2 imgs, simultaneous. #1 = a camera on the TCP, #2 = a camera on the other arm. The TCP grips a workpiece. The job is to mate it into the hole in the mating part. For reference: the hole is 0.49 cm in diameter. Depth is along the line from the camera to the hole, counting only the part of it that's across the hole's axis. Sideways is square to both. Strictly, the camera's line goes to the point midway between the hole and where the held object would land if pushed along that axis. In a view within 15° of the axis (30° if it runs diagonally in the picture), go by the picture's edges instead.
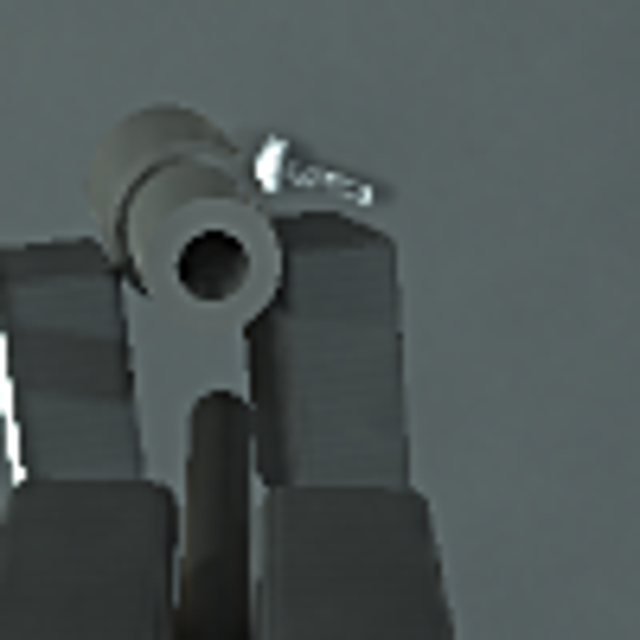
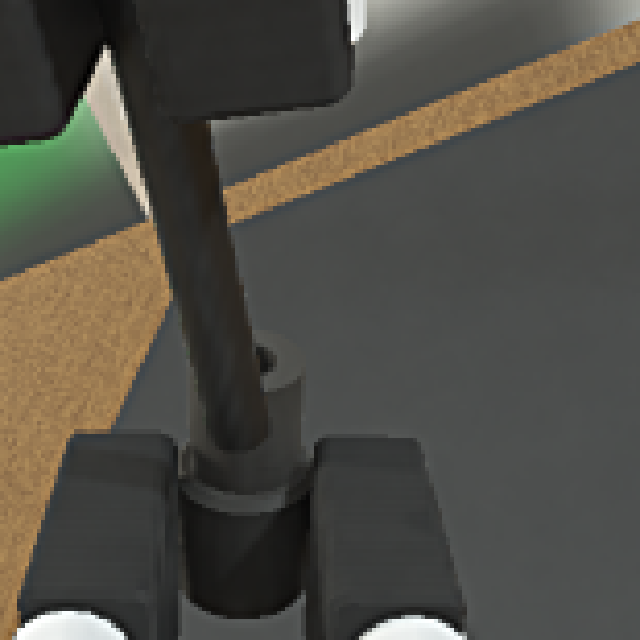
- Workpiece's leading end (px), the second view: x=240, y=435
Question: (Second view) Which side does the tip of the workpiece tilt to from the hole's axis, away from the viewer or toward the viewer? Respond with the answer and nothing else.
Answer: Away
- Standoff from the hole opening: 0.5 mm
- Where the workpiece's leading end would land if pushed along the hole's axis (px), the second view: x=240, y=441
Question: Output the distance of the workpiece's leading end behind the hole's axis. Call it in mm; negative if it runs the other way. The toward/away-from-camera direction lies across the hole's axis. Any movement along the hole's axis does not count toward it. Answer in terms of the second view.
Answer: -10.7
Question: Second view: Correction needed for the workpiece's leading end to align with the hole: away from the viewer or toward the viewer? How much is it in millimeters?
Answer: Away, 10.7 mm
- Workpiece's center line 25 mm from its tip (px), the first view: x=216, y=607
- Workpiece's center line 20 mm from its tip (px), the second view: x=181, y=177
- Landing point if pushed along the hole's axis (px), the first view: x=220, y=414
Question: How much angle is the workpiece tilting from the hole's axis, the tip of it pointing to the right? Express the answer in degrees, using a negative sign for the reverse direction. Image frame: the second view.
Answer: 11
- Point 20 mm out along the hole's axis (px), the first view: x=270, y=365
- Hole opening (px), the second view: x=246, y=359
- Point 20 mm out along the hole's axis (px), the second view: x=251, y=107
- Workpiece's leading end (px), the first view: x=221, y=417
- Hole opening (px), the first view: x=213, y=266
